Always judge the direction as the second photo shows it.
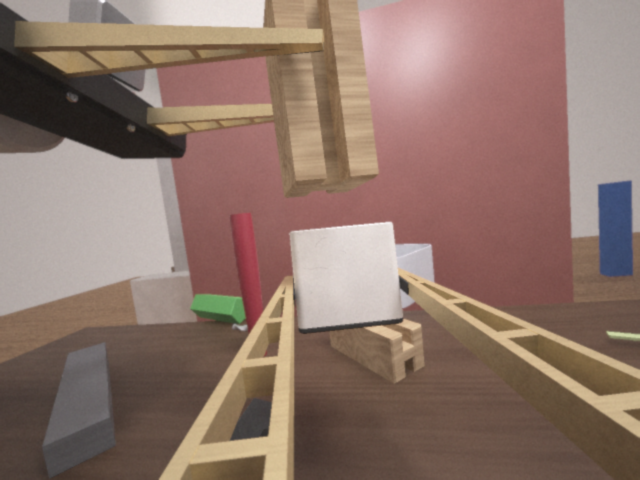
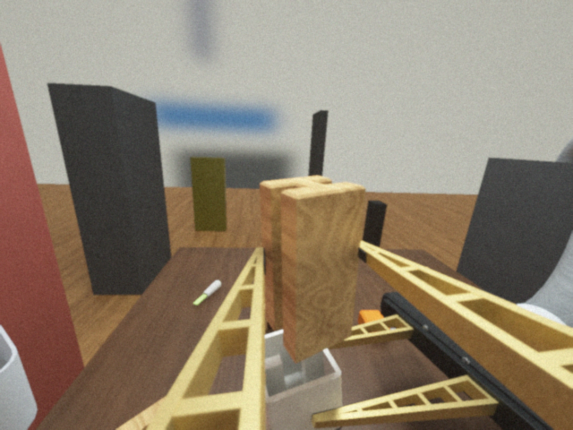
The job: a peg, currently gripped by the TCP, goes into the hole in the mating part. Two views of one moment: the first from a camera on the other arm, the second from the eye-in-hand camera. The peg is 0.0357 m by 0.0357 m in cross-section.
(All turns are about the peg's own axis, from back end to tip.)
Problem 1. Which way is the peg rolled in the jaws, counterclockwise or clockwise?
counterclockwise

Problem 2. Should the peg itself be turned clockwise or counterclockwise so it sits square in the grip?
clockwise
